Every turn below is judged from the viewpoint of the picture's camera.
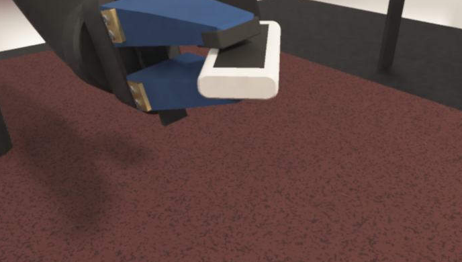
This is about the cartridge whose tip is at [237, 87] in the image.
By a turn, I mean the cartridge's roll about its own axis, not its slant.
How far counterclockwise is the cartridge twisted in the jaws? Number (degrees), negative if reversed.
-13
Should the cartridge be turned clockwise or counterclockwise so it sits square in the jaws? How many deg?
counterclockwise, 13°
